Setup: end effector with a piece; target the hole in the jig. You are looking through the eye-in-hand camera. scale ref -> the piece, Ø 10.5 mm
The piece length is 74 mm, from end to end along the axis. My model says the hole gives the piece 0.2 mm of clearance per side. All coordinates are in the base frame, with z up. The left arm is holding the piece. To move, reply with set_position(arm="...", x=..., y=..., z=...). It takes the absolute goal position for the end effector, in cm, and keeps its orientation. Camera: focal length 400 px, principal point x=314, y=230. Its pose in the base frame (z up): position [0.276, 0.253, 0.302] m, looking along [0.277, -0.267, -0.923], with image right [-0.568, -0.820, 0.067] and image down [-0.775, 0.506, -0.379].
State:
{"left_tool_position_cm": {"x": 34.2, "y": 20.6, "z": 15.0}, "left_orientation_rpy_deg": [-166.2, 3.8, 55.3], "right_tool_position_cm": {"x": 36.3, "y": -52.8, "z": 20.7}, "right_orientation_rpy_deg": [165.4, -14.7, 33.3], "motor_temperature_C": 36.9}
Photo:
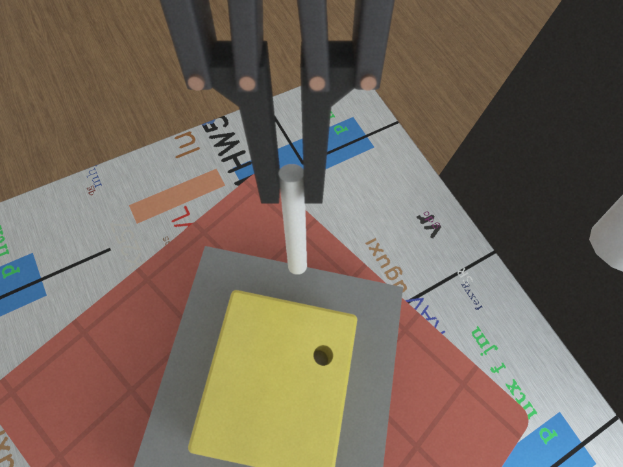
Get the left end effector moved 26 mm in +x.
set_position(arm="left", x=36.8, y=20.6, z=15.0)
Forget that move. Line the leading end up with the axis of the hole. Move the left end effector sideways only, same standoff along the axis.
set_position(arm="left", x=29.5, y=22.0, z=15.0)
